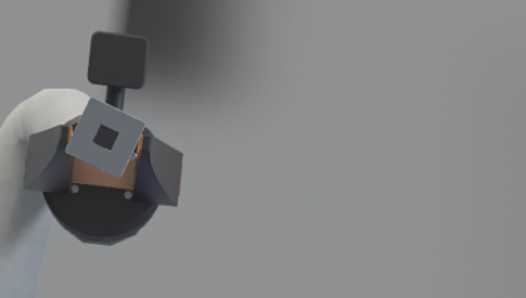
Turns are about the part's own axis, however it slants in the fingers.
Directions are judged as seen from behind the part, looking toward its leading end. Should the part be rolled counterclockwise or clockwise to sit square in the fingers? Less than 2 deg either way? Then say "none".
clockwise
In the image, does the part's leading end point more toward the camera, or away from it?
toward
